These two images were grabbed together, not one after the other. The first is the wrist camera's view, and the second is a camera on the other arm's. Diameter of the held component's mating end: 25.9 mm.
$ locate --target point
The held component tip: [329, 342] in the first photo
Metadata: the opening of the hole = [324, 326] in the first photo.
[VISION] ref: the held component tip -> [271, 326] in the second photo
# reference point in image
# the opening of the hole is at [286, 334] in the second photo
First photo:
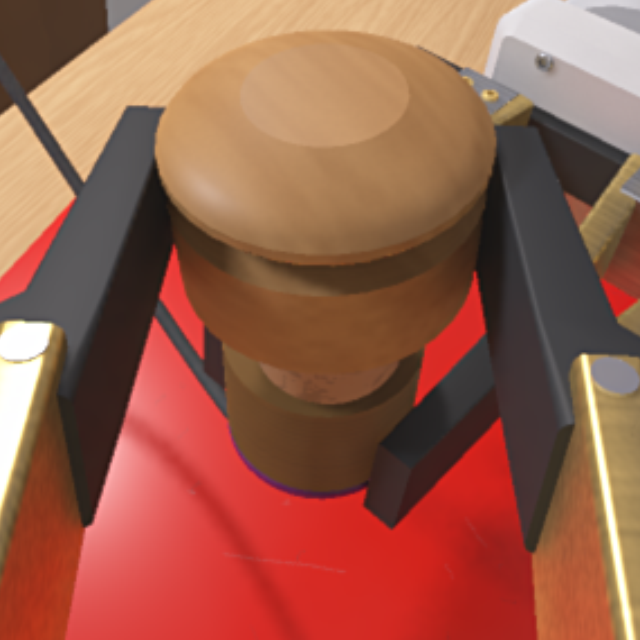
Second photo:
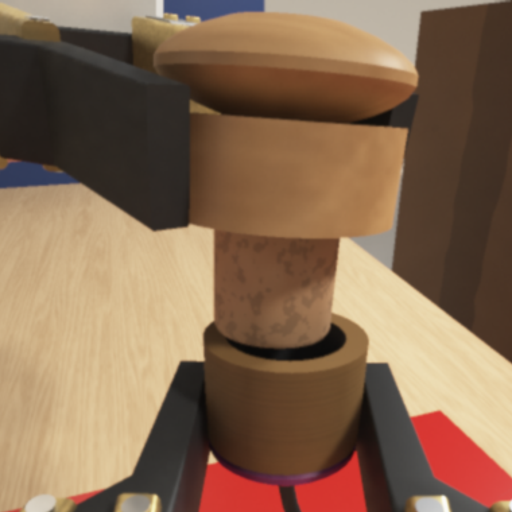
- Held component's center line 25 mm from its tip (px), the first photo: [327, 245]
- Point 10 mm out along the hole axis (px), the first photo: [326, 290]
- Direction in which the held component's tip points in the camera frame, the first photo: [0.02, 0.74, 0.67]
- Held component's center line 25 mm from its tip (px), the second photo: [278, 208]
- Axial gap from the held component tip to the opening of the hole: 1 mm
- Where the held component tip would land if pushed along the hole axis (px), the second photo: [271, 329]
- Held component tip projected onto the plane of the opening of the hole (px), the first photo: [328, 345]

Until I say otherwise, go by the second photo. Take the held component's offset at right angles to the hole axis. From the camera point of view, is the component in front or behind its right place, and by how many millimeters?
Behind, 2 mm

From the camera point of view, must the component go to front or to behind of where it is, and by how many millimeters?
To front, 2 mm

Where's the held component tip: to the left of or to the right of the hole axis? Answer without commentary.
Left

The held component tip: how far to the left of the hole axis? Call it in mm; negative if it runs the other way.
3

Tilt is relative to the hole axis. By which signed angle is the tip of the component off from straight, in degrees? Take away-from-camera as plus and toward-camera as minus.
-2°

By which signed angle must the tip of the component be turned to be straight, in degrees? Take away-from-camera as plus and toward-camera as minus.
+2°

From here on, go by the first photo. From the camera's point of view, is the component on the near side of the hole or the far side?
The near side.
